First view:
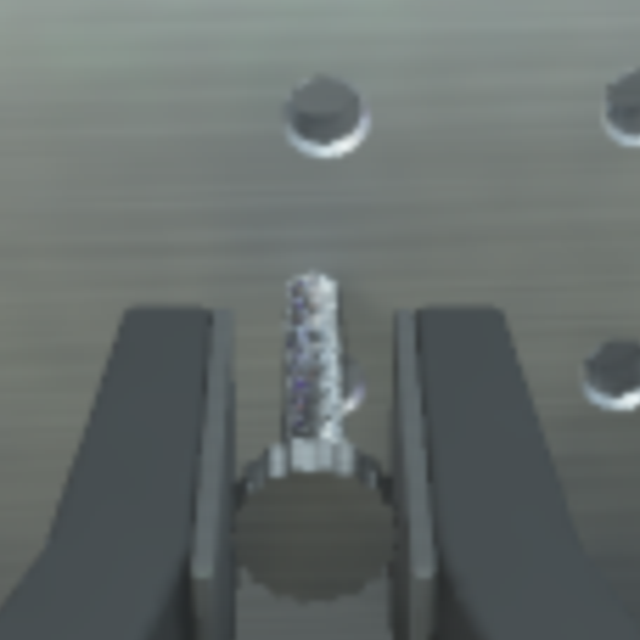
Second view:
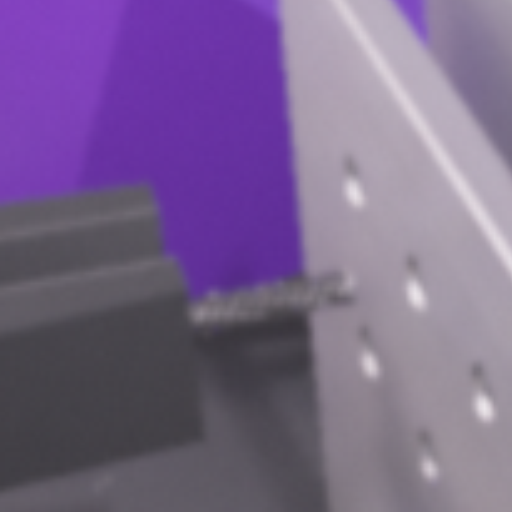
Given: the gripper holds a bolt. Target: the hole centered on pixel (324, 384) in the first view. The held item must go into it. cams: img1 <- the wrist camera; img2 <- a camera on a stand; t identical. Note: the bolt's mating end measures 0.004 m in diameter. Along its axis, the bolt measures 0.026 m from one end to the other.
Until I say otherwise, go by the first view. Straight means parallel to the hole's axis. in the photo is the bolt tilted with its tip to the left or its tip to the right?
right
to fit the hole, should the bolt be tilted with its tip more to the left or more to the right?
left
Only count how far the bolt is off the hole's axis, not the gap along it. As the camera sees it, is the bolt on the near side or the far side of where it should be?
the near side
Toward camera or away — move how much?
8 mm away from the camera.
